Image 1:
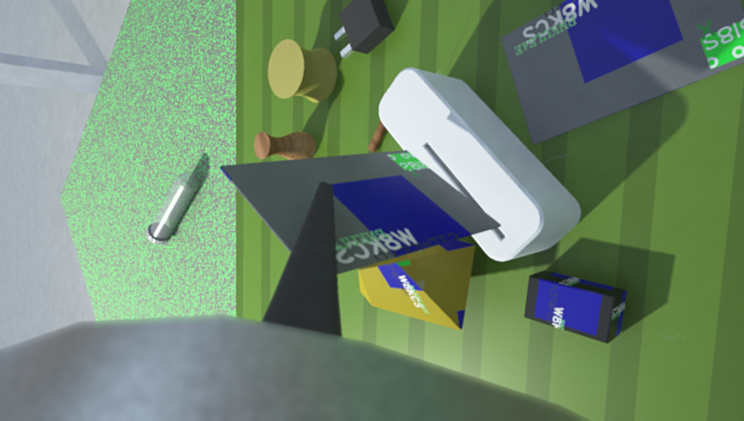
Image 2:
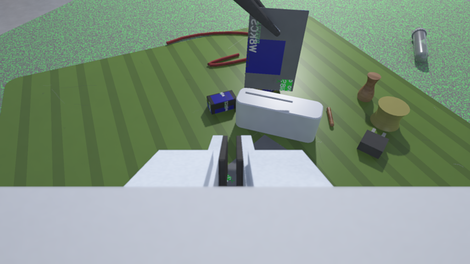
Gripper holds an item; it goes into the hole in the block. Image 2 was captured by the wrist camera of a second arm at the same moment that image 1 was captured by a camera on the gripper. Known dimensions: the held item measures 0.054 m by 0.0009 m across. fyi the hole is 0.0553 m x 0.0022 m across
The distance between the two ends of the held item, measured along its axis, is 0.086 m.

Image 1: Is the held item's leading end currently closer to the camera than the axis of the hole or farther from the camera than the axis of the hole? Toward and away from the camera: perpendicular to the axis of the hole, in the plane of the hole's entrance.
Closer
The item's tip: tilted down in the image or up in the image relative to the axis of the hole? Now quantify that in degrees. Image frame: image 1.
5 degrees up
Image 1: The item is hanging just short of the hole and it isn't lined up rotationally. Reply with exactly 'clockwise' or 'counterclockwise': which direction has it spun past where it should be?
counterclockwise
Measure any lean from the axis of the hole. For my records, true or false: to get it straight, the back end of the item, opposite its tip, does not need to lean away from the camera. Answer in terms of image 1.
True
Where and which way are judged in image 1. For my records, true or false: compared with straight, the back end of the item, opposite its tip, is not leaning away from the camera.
False
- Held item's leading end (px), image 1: [450, 185]
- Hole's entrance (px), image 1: [461, 188]
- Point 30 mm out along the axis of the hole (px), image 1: [419, 190]
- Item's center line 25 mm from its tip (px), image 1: [408, 192]
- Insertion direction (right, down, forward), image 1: [0.67, -0.06, 0.74]
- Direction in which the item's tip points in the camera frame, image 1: [0.73, -0.14, 0.67]
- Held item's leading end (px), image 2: [268, 89]
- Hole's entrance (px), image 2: [268, 97]
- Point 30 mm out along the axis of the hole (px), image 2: [271, 75]
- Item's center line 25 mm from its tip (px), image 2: [271, 69]
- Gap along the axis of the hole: 13 mm
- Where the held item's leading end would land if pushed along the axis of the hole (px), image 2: [267, 98]
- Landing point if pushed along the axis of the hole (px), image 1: [467, 184]
